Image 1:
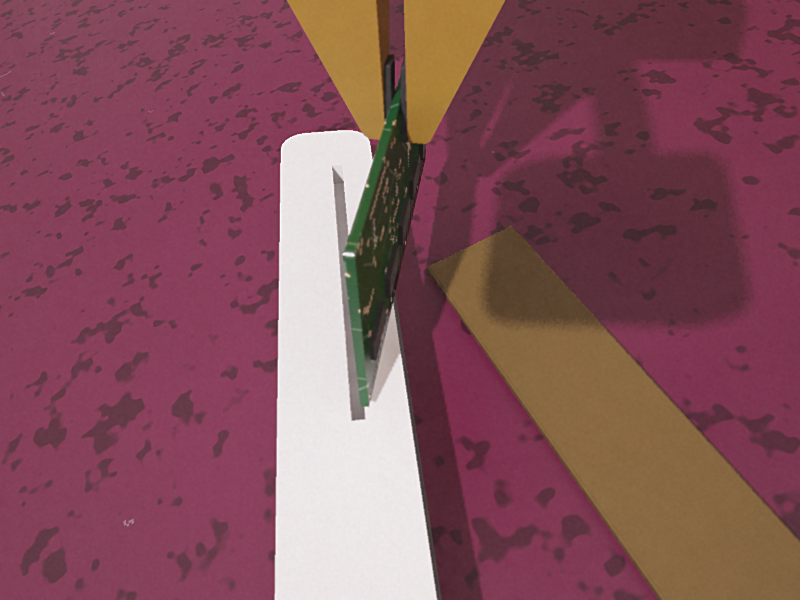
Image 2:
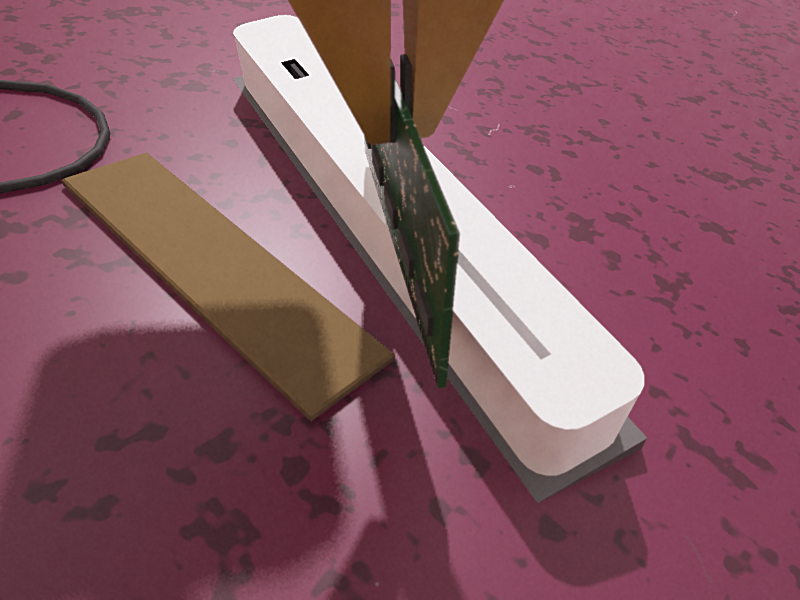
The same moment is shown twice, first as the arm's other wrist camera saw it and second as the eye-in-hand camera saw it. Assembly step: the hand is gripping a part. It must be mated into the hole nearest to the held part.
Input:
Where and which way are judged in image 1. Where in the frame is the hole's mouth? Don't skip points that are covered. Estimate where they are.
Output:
[345, 269]
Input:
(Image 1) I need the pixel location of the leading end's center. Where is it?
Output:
[398, 261]
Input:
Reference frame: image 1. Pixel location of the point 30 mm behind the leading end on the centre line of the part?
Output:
[397, 144]
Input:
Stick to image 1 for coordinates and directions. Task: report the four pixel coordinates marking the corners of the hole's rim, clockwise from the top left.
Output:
[331, 166], [342, 166], [365, 417], [350, 418]
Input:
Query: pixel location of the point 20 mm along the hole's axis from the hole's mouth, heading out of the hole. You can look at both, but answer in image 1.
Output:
[337, 199]
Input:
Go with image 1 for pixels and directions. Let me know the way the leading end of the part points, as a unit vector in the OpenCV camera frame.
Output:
[0.01, 0.65, 0.76]
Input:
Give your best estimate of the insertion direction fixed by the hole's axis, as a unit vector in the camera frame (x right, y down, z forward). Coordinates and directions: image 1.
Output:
[0.01, 0.64, 0.77]
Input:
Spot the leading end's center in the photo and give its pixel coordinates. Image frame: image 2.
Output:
[398, 249]
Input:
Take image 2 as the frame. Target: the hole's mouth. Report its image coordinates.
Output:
[445, 241]
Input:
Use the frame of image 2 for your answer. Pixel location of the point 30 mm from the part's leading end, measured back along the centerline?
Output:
[396, 133]
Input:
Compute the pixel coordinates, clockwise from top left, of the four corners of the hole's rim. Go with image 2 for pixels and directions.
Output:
[367, 158], [376, 155], [550, 352], [539, 358]
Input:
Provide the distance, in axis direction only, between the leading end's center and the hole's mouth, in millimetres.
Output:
2.2 mm
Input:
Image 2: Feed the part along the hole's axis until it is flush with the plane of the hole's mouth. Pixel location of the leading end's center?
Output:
[398, 256]
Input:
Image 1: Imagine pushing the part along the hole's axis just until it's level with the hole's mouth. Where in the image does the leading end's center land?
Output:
[398, 267]
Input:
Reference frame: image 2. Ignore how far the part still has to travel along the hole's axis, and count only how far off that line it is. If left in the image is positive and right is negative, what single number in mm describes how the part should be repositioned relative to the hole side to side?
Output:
-10.4 mm
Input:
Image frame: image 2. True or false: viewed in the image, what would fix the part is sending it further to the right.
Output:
True
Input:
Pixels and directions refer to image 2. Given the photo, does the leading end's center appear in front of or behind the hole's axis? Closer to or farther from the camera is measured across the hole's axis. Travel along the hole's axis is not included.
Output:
in front
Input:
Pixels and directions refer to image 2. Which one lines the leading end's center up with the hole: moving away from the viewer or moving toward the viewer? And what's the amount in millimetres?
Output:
away, 5.3 mm
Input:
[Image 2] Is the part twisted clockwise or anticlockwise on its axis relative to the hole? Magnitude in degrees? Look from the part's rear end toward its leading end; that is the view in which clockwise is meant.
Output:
clockwise, 16.3°
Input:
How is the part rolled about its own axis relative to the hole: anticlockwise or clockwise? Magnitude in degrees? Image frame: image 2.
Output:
clockwise, 16.3°
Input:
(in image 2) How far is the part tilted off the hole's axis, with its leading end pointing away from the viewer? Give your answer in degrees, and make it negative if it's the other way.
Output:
0.3
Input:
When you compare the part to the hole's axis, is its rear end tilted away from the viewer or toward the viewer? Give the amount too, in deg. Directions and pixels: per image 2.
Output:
toward, 0.3°
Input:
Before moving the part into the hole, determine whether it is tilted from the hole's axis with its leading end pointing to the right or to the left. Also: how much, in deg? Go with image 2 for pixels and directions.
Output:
left, 0.3°
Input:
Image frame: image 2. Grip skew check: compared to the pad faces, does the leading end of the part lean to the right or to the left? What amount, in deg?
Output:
0.0°
